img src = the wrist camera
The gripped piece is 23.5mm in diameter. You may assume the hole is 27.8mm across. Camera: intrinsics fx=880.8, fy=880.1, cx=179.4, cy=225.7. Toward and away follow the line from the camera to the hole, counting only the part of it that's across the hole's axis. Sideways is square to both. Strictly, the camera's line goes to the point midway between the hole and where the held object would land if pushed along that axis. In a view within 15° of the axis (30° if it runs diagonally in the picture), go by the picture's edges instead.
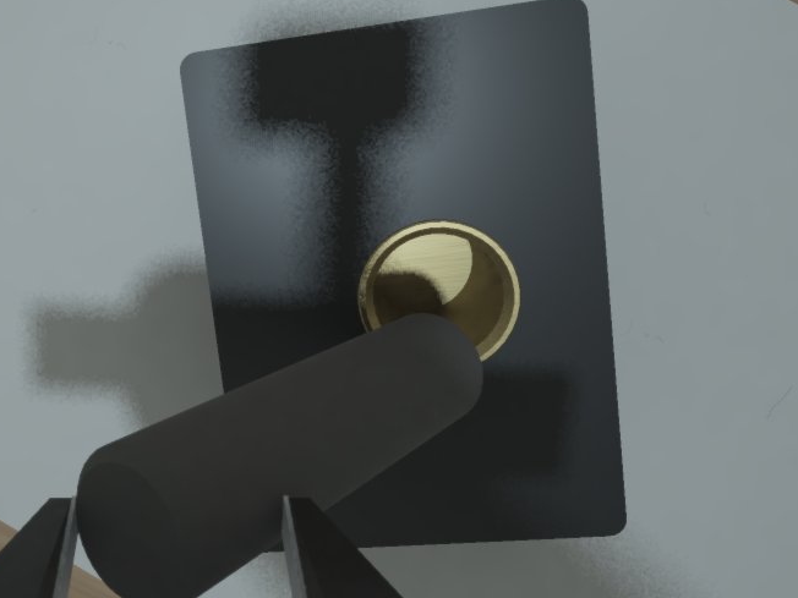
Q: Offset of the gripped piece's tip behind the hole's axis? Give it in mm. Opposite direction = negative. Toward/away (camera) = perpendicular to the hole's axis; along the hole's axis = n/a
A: +11

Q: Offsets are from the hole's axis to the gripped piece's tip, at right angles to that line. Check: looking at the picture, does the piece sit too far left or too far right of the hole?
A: Too far left

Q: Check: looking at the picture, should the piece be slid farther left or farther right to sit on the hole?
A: Farther right

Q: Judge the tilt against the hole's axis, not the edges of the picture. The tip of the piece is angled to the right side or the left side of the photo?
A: It is angled to the right side.

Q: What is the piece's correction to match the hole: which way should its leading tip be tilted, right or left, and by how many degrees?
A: Left, 28 degrees
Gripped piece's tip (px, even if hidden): (432, 365)
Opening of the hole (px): (438, 298)
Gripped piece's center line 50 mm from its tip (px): (303, 436)
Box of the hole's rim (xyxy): [373, 235, 505, 360]
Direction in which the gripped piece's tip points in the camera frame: [0.65, -0.12, 0.75]

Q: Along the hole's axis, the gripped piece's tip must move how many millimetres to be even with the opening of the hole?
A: Unclear when looking along the axis: roughly 0 to 21 mm. A look from the side would help.
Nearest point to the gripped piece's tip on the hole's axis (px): (442, 305)
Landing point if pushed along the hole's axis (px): (429, 356)
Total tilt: 32°
